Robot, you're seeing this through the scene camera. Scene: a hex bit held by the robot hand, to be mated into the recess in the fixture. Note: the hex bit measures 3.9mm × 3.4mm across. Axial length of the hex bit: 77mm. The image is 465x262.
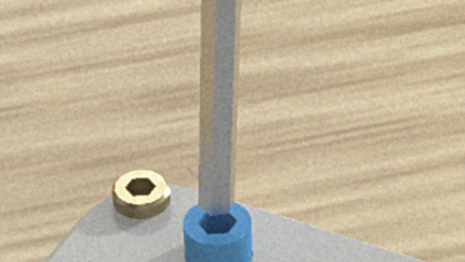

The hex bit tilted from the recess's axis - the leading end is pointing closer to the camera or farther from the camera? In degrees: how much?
6 degrees farther
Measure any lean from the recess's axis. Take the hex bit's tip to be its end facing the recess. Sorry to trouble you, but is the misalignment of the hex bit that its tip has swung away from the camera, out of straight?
Yes
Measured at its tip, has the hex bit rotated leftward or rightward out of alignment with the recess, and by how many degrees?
Leftward, 3°
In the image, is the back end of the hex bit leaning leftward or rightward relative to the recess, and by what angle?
Rightward, 3°
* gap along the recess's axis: 2.0 mm
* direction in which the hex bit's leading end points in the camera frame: [0.14, 0.66, 0.73]
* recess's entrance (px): (217, 222)
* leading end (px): (216, 204)
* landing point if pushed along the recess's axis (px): (216, 218)
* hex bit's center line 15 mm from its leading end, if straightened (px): (211, 96)
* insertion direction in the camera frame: [0.17, 0.73, 0.66]
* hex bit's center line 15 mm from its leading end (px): (218, 106)
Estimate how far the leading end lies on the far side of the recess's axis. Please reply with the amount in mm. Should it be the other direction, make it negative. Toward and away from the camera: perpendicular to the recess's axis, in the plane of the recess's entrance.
0.6
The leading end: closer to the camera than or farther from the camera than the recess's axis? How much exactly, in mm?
0.6 mm farther
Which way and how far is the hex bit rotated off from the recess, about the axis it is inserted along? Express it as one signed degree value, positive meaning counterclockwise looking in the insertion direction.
+11°
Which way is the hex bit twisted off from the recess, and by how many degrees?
Counterclockwise, 11°
